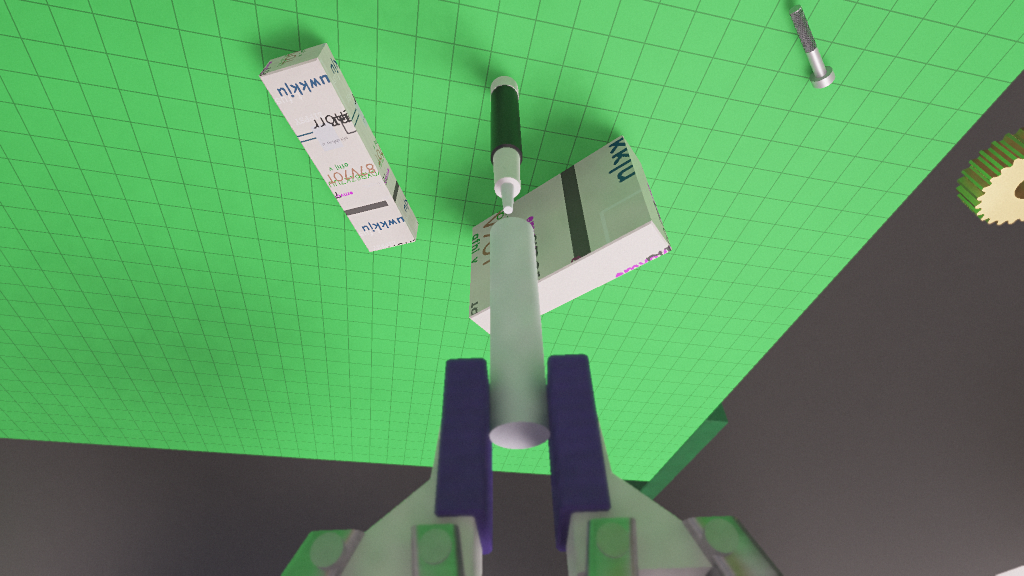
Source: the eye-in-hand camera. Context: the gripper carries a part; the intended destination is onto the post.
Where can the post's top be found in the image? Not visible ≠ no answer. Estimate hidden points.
(508, 210)

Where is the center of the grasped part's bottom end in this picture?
(511, 233)

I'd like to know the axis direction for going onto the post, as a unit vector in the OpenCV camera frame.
[-0.02, -0.72, 0.70]

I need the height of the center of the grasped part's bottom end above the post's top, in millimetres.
11.9 mm

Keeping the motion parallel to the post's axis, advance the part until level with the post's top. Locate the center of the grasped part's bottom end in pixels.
(510, 205)

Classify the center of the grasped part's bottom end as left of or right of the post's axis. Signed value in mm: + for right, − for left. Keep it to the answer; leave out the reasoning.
0.8

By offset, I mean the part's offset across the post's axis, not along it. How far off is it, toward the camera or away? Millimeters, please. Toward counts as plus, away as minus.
+1.6 mm

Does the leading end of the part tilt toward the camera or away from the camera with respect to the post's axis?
toward

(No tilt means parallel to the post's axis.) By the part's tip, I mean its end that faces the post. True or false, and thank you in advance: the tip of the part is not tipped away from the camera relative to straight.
True
